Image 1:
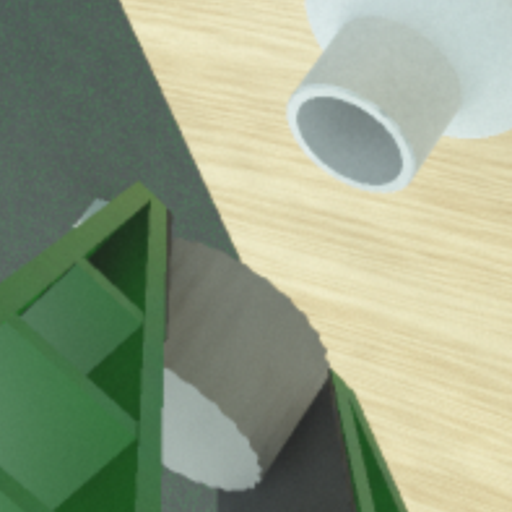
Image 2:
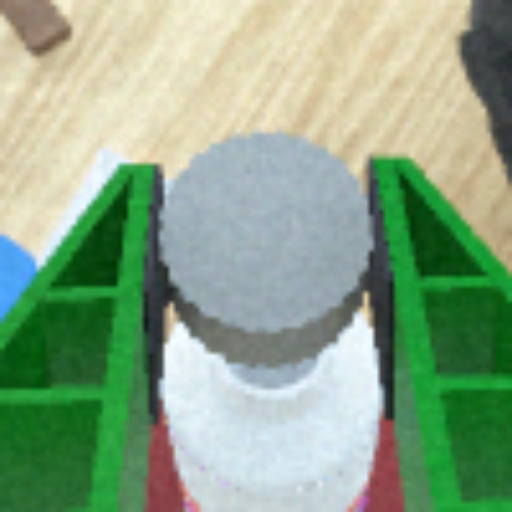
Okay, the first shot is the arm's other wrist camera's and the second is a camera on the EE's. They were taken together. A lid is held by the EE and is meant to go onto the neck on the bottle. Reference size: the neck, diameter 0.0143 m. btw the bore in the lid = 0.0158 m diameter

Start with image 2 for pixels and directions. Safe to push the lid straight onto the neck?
Yes. It's lined up and straight, so slide it straight on.

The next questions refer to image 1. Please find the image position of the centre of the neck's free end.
(348, 141)

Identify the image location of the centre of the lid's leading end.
(230, 316)

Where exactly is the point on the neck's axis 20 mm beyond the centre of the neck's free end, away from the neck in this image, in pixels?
(242, 294)

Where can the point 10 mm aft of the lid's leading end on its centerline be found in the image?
(172, 400)

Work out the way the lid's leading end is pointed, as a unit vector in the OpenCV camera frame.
[0.53, -0.76, 0.38]

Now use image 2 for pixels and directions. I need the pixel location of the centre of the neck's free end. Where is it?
(271, 339)

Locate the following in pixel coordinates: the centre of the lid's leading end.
(266, 271)

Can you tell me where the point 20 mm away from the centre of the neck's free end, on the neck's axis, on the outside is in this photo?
(269, 280)

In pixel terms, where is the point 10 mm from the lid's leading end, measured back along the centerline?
(265, 236)

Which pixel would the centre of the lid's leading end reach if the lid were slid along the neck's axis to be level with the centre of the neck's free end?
(268, 338)

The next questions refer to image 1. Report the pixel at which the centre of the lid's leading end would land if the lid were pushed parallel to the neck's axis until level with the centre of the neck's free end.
(350, 144)
